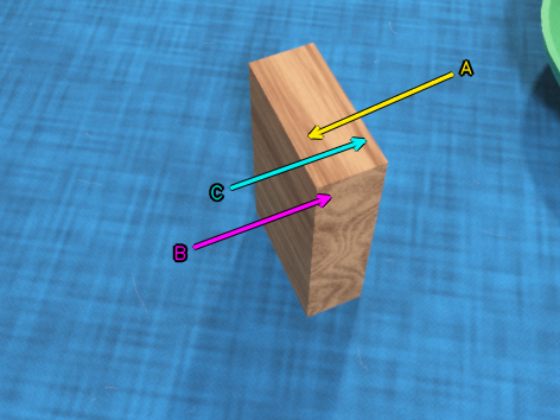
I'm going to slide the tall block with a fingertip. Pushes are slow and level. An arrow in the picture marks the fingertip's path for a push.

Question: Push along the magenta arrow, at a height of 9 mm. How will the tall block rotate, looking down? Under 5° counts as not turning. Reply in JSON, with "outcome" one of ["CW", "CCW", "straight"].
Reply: {"outcome": "CW"}
